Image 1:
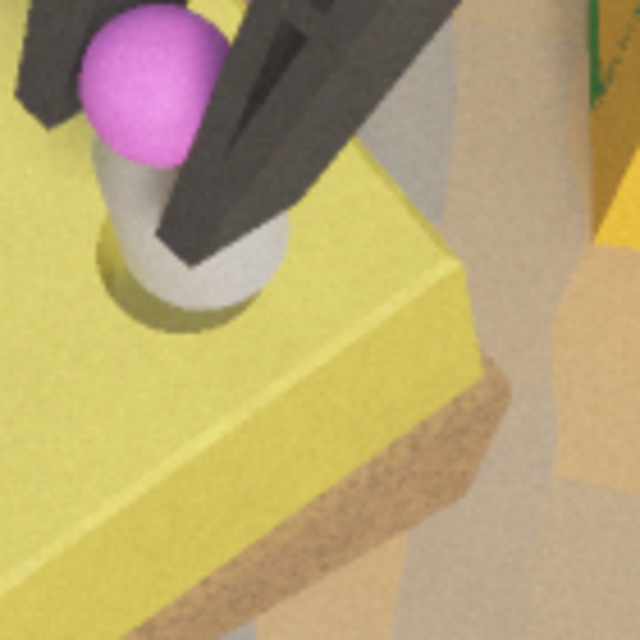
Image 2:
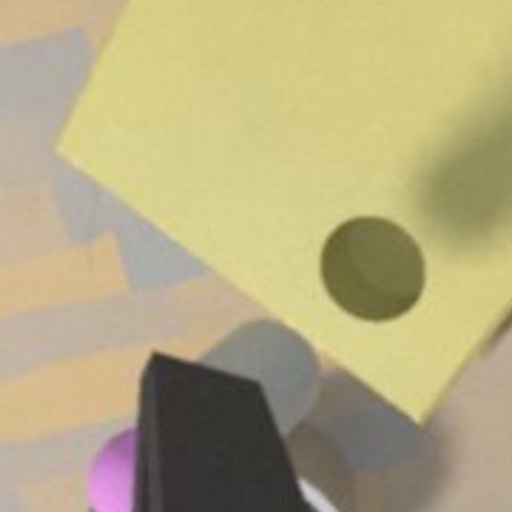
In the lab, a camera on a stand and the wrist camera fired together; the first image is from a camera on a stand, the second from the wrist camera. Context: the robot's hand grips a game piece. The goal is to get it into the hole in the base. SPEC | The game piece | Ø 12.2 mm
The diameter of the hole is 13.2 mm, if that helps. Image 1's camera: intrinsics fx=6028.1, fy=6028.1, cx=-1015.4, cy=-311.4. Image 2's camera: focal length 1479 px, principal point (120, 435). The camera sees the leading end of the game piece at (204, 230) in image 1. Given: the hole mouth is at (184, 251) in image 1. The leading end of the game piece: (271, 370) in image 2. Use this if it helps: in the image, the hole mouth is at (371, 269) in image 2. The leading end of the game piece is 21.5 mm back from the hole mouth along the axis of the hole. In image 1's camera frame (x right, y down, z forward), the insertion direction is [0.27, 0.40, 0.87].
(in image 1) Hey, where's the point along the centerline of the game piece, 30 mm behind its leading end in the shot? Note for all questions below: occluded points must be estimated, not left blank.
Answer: (162, 87)
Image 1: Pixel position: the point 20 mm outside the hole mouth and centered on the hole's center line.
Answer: (157, 163)
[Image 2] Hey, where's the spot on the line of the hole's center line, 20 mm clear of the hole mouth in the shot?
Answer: (311, 324)
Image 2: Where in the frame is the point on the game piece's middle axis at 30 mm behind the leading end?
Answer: (148, 482)
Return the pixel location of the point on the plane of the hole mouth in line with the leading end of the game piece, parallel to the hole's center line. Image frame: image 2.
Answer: (338, 308)
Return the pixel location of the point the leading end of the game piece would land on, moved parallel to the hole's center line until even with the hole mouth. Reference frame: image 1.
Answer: (230, 323)
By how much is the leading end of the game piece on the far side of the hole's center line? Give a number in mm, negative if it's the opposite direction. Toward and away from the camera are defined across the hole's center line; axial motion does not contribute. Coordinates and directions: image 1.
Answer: -6
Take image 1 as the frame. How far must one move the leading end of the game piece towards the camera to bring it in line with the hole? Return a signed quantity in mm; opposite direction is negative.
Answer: -6
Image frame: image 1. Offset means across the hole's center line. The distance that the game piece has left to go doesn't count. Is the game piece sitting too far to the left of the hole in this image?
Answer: No
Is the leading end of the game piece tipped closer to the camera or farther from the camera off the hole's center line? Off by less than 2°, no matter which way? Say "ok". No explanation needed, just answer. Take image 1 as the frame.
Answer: ok
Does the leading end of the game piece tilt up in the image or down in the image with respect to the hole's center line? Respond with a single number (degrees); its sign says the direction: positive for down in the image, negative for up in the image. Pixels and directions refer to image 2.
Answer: 0
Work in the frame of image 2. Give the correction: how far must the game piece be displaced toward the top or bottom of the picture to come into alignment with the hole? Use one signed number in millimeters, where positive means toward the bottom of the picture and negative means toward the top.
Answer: -6 mm
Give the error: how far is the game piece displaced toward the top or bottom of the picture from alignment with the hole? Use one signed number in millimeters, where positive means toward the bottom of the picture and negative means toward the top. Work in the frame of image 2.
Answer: +6 mm
